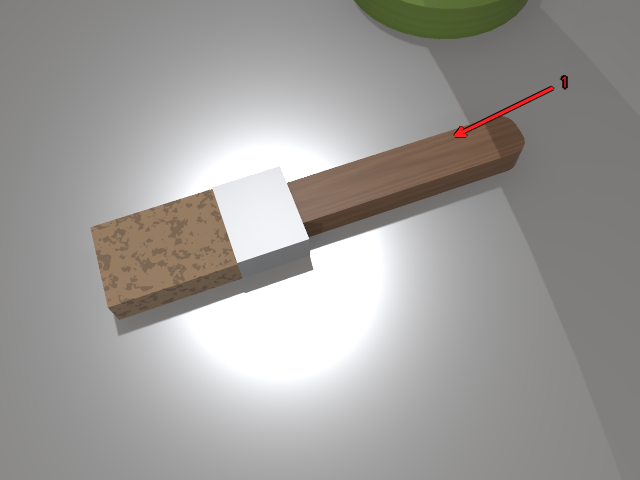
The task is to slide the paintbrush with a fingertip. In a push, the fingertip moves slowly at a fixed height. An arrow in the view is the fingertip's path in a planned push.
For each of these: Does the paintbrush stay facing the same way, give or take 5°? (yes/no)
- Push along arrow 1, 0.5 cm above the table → yes
